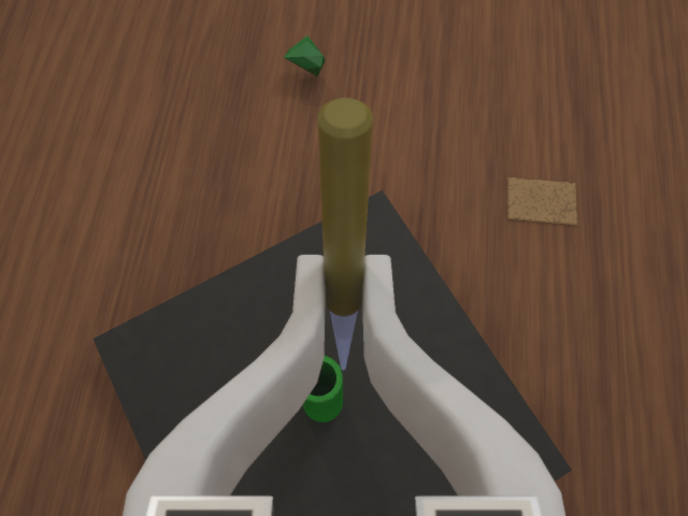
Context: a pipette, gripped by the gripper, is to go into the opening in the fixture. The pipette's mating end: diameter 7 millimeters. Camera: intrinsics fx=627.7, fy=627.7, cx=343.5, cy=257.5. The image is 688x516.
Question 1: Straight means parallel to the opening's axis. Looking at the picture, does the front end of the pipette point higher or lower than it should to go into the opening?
lower

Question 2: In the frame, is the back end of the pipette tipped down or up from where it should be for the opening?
up

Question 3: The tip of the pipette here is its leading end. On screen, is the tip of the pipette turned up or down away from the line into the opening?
down

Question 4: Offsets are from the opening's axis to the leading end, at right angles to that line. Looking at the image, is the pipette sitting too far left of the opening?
No

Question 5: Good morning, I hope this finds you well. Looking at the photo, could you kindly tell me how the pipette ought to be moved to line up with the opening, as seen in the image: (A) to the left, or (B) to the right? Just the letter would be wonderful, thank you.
A

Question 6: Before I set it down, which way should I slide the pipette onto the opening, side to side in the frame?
Left
